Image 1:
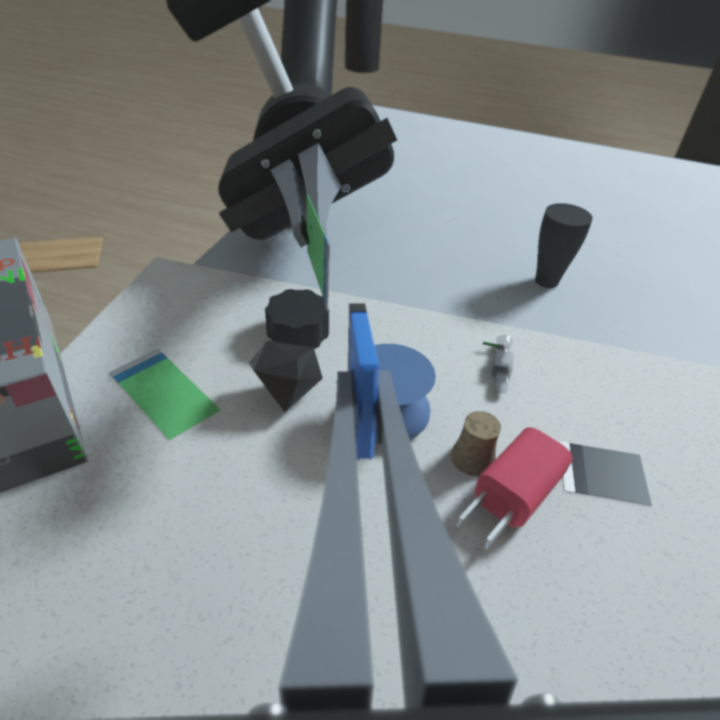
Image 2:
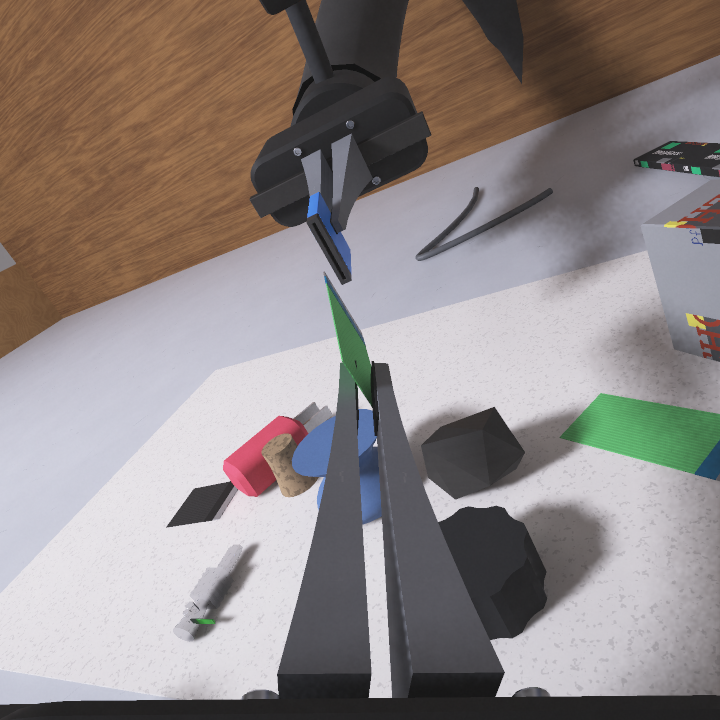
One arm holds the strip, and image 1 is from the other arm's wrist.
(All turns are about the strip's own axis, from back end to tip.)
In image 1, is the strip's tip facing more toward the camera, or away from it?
Toward
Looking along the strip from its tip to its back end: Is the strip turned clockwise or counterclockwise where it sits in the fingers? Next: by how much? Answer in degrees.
30° clockwise
